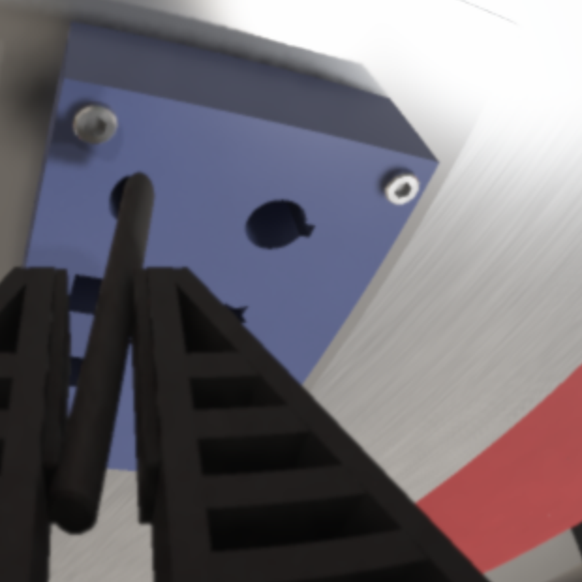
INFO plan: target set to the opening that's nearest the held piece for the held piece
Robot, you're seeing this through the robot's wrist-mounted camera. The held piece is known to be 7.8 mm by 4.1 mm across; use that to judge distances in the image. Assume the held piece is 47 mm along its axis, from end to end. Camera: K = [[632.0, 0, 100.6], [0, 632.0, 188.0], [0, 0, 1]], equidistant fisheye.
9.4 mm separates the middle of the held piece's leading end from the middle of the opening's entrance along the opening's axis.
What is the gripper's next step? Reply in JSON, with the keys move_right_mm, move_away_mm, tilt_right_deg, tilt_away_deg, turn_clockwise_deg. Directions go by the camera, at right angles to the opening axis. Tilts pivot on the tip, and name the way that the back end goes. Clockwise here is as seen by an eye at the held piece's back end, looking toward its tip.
{"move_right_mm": -1.9, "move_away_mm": 7.3, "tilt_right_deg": 9, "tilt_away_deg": 3, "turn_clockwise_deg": 12}
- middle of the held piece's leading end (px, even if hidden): (139, 195)
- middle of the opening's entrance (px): (126, 198)
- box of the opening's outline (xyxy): [108, 175, 143, 220]
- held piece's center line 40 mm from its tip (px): (85, 450)
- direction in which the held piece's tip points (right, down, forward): [0.16, -0.54, 0.83]
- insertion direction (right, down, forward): [0.00, -0.58, 0.82]
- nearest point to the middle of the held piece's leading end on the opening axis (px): (128, 238)
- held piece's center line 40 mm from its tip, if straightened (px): (159, 463)
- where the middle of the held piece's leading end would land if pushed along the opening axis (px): (136, 157)
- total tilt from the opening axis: 9 degrees
